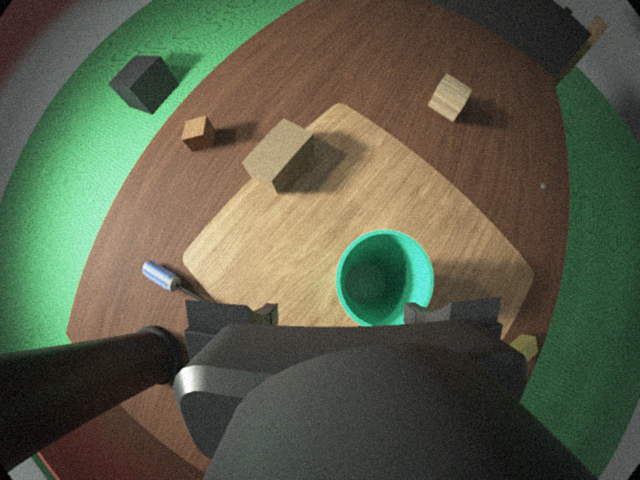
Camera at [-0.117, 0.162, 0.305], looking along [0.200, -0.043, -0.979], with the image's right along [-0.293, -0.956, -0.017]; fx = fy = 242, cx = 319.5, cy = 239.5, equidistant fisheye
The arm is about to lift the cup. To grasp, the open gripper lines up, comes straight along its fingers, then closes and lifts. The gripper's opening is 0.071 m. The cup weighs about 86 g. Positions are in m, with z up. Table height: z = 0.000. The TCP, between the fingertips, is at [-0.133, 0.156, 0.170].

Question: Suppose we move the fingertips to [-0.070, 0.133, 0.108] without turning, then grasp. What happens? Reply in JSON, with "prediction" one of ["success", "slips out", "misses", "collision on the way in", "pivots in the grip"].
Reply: {"prediction": "collision on the way in"}

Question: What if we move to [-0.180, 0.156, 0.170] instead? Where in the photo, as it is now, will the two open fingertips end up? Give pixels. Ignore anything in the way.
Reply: [303, 388] and [422, 382]

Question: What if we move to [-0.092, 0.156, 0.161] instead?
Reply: [263, 246] and [378, 247]

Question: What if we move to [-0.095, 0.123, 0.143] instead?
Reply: [316, 240] and [416, 241]

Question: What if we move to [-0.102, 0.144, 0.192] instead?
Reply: [276, 248] and [420, 248]

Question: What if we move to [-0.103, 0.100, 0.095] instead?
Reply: [346, 253] and [421, 253]

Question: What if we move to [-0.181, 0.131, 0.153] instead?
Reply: [343, 368] and [445, 359]

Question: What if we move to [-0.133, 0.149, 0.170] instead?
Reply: [290, 309] and [414, 307]

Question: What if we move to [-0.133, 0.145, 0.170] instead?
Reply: [298, 307] and [421, 304]
